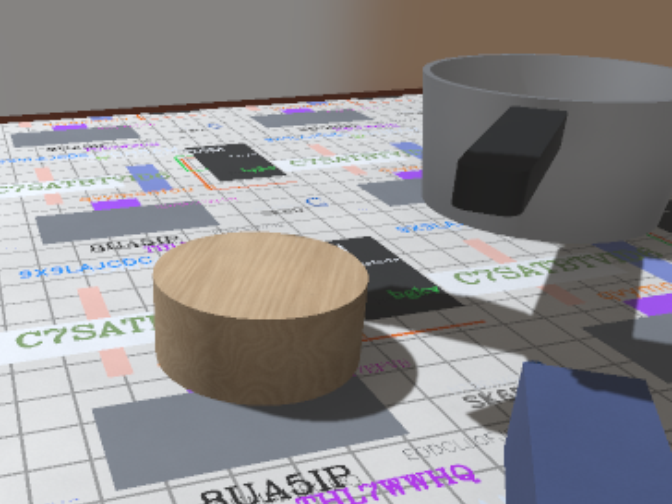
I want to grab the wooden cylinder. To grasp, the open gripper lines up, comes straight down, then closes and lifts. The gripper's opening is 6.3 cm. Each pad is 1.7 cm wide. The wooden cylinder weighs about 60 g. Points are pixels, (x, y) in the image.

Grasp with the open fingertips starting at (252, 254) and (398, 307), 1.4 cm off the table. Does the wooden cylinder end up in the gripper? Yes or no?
No
